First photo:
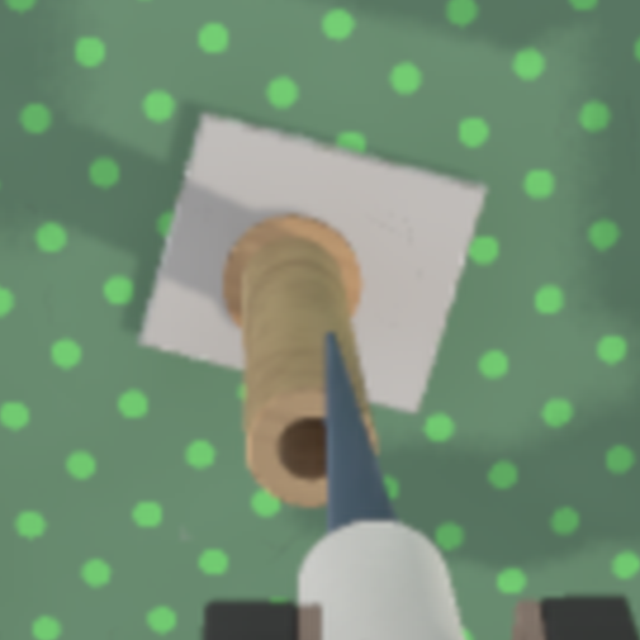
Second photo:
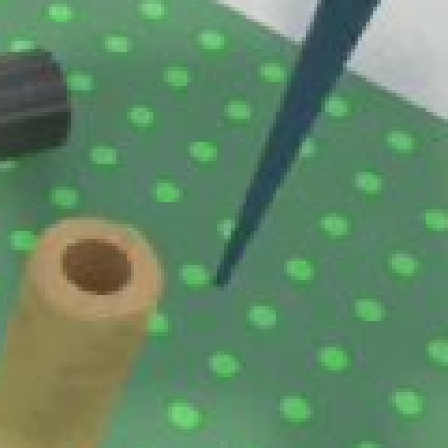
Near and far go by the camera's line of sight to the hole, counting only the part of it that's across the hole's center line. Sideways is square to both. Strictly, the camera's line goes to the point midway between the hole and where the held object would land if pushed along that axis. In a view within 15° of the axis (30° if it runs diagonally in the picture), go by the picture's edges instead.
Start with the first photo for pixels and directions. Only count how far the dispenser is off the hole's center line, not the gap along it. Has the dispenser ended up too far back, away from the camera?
No

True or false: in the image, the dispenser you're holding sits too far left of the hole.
False

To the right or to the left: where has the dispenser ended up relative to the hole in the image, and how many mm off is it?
To the right, 2.8 mm

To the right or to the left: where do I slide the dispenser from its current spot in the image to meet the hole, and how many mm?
To the left, 2.8 mm
